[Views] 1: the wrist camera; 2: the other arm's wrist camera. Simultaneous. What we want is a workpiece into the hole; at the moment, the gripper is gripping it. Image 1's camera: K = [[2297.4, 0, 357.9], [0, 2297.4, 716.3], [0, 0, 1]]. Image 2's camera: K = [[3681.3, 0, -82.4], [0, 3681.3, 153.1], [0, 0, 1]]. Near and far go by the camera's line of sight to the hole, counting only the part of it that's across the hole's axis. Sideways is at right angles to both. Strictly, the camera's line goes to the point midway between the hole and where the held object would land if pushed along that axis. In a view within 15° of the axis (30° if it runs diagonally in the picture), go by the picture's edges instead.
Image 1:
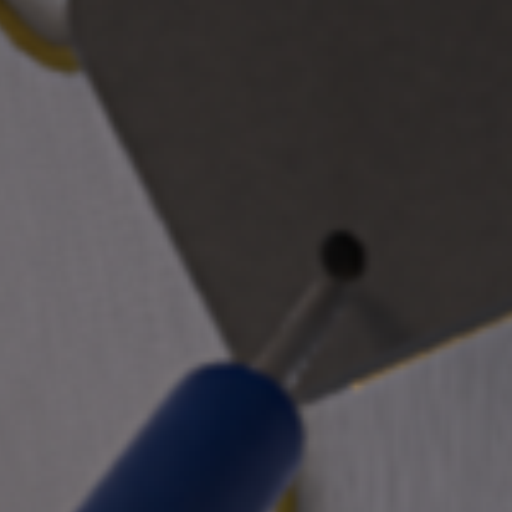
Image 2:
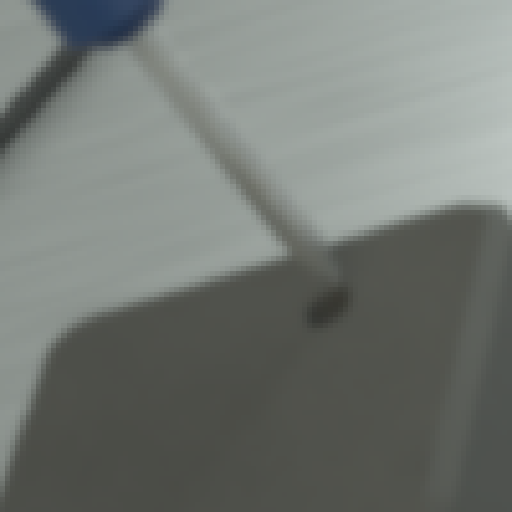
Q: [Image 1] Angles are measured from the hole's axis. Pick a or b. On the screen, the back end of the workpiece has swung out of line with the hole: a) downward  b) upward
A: a
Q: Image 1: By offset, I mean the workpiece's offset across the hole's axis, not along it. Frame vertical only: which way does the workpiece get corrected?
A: Toward the top
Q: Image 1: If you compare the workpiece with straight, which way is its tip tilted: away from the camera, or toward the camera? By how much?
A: Away from the camera, 7 degrees
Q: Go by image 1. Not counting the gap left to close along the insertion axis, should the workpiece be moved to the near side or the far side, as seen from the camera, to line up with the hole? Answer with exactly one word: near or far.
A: near
